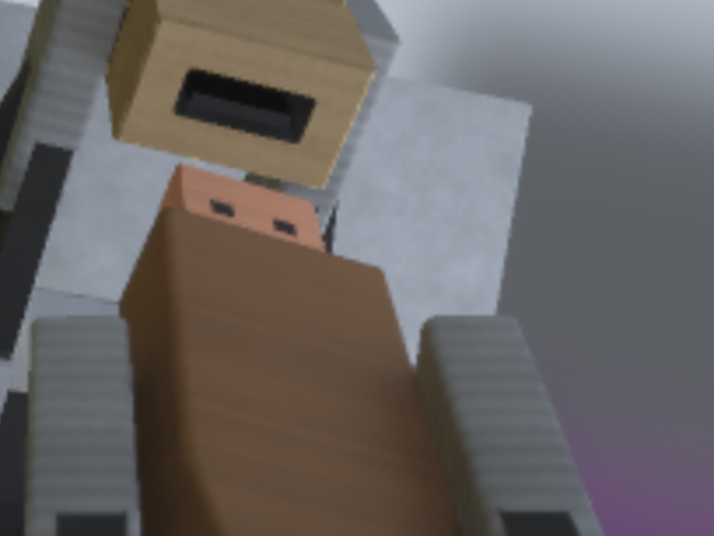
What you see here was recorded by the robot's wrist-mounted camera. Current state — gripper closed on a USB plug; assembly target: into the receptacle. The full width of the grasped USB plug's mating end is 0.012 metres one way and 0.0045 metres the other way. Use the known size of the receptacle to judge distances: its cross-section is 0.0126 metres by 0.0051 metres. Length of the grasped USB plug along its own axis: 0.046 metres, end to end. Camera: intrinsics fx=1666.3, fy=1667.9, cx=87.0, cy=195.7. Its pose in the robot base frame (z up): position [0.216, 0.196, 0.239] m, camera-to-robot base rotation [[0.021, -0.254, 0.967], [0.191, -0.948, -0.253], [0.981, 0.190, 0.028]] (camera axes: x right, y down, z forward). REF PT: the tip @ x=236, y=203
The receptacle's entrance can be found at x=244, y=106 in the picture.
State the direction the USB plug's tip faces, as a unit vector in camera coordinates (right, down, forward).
[-0.01, -0.52, 0.85]
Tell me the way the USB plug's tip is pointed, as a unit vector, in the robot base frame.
[0.96, 0.27, -0.09]
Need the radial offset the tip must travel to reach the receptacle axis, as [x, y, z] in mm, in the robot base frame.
[0.5, -0.1, 3.2]
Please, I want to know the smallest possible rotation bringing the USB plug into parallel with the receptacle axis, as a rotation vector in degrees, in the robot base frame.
[-1, 2, 0]
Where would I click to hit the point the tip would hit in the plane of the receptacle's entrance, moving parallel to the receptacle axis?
x=210, y=99
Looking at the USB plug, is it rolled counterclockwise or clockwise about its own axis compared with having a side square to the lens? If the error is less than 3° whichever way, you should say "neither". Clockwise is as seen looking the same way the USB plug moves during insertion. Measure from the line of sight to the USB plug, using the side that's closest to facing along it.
clockwise
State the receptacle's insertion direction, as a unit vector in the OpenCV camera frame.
[-0.06, -0.53, 0.85]
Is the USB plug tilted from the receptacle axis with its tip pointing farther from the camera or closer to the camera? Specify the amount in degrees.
farther, 1.3°
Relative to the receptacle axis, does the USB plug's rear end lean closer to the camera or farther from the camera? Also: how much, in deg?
closer, 1.3°
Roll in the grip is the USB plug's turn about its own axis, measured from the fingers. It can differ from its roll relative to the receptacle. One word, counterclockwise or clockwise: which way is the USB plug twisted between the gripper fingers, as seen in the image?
clockwise
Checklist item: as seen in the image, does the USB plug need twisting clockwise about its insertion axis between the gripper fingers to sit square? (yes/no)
No
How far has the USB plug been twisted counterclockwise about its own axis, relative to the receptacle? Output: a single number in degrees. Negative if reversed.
-2.5
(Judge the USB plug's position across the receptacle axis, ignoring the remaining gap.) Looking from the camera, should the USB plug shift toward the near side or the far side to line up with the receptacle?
Far side
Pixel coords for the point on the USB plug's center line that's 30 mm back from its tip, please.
x=277, y=438
